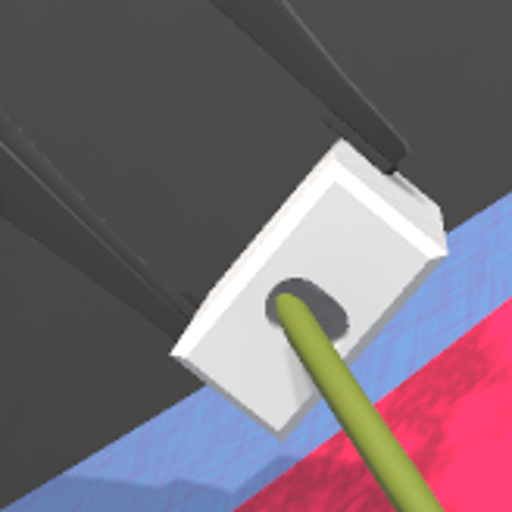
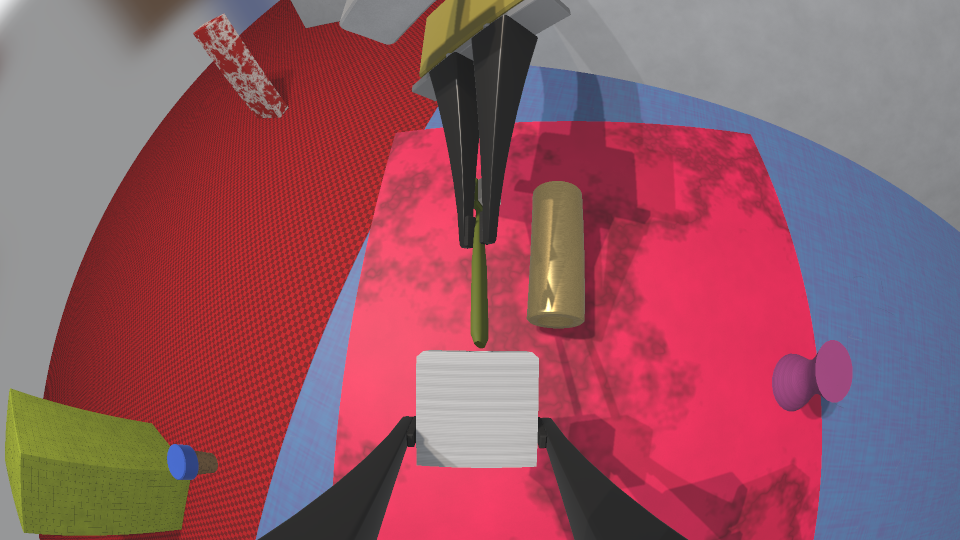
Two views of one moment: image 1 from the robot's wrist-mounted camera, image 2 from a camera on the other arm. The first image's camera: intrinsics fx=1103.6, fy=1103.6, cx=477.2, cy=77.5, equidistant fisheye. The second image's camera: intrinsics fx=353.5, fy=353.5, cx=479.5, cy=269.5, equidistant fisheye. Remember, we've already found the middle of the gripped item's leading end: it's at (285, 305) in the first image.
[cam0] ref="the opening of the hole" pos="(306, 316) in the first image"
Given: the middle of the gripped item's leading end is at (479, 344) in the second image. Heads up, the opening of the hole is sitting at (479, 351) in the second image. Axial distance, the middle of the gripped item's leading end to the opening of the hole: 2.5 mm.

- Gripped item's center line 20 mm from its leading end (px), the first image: (338, 388)

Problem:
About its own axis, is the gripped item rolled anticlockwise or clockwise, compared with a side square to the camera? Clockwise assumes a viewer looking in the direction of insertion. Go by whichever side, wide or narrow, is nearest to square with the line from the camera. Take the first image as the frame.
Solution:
Clockwise
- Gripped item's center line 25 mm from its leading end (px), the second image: (479, 293)
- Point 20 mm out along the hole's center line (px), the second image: (480, 297)

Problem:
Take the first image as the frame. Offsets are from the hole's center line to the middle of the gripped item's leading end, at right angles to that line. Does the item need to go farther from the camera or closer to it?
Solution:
Farther from the camera, by 1.4 mm.

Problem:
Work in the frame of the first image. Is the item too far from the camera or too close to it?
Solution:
Too close to the camera, by 1.4 mm.
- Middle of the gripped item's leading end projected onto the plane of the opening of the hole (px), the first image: (287, 301)
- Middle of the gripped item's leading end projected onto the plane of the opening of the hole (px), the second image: (479, 351)

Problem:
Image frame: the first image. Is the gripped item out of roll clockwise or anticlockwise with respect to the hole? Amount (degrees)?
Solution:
32.3 degrees clockwise

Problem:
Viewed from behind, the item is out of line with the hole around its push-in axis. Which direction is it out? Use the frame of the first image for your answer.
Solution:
Clockwise
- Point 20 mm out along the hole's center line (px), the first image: (294, 358)

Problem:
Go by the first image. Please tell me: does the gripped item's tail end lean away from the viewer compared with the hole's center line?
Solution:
Yes

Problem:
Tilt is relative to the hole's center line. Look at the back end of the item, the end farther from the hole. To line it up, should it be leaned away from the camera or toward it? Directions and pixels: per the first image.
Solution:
Toward it

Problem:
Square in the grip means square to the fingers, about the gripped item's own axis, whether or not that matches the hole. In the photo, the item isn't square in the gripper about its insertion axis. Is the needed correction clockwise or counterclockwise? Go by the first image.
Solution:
Clockwise

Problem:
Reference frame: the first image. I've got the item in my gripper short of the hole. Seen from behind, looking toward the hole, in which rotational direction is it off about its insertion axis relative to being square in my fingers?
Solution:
Counter-clockwise
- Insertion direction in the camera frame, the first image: [-0.07, -0.07, 1.00]

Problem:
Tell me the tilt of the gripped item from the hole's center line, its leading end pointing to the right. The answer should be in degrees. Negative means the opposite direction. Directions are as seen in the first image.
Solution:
-31.9

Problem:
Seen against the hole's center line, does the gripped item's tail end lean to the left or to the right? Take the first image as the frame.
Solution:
Right
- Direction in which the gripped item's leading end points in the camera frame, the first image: [-0.49, -0.42, 0.77]
